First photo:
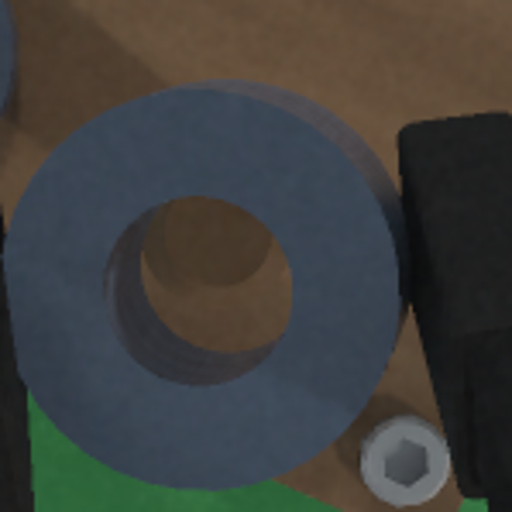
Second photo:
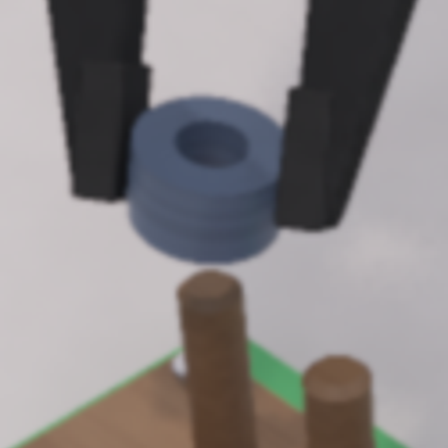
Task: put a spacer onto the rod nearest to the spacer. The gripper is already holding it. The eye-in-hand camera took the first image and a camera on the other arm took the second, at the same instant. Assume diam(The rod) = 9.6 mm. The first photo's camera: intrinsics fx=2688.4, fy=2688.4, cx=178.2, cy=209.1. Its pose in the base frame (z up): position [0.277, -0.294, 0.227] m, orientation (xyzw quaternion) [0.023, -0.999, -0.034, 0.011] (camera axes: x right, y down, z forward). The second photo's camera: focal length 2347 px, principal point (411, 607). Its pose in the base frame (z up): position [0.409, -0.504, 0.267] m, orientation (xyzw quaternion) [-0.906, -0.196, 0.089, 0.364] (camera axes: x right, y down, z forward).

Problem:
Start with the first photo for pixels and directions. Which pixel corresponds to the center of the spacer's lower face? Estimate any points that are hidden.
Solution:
(227, 264)

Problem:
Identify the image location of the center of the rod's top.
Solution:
(218, 233)

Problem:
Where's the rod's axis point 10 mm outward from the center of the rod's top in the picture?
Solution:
(224, 247)

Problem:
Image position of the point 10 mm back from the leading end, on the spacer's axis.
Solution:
(203, 286)

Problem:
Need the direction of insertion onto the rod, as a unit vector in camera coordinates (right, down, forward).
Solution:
[-0.02, -0.07, 1.00]

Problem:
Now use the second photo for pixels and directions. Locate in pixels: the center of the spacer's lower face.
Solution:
(204, 216)

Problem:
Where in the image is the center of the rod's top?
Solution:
(209, 283)

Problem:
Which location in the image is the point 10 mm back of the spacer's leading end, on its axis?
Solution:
(210, 157)

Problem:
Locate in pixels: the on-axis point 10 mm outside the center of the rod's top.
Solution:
(203, 225)

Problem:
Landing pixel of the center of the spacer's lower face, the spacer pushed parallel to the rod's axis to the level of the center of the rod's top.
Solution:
(211, 279)

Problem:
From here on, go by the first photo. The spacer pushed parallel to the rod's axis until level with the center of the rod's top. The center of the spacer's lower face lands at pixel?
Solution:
(220, 249)

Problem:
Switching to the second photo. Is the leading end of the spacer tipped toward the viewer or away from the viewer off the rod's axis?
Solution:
Away

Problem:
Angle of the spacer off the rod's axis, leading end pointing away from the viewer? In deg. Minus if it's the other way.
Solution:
3

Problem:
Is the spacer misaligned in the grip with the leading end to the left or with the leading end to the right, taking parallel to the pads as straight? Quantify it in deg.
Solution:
Left, 10 degrees

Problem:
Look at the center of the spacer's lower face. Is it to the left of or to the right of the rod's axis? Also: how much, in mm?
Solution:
Right, 0.3 mm

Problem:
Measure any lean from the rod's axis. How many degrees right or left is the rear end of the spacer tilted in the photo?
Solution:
9° right.

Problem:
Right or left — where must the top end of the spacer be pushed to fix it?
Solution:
It must be pushed to the left.

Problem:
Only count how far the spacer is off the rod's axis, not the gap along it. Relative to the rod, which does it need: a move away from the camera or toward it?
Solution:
toward

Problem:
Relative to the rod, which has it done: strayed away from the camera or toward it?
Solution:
away

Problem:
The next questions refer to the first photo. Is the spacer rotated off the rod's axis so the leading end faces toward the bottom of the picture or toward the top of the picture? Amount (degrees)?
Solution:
Up, 1 degree

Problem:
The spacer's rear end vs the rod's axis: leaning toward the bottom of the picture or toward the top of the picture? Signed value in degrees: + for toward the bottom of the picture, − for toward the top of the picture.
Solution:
1
